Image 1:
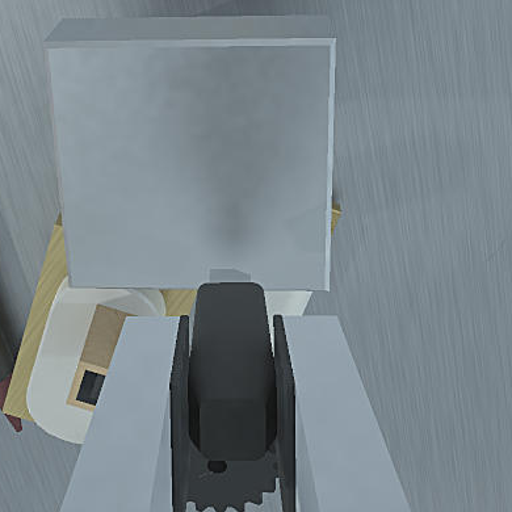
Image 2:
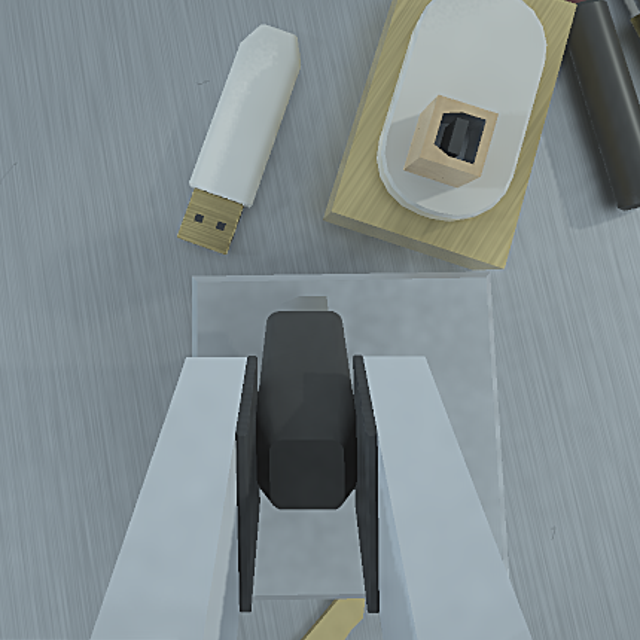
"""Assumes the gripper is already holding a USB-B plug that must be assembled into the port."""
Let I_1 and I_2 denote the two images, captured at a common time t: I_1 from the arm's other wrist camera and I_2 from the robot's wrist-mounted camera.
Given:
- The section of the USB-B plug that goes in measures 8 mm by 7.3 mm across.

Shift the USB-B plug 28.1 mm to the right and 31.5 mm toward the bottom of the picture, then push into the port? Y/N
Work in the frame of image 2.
No. That move goes the wrong way. Swing the USB-B plug's back end 2 deg to the right and 16 deg toward the top of the picture, pivoting on its tip. Twist it 19 deg clockwise, as seen from its back end. Move the USB-B plug 28.1 mm to the right and 31.5 mm toward the top of the picture. Then slide it straight in.
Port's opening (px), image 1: x=98, y=390
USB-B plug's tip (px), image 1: x=230, y=289
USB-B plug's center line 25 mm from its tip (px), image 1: x=231, y=344
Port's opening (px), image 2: x=459, y=135
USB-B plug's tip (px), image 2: x=304, y=320
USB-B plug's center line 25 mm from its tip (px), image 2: x=305, y=380
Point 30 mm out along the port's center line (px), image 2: x=502, y=103
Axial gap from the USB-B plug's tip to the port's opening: 8.8 mm
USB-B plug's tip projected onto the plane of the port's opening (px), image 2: x=302, y=317
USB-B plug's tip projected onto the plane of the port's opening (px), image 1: x=232, y=263
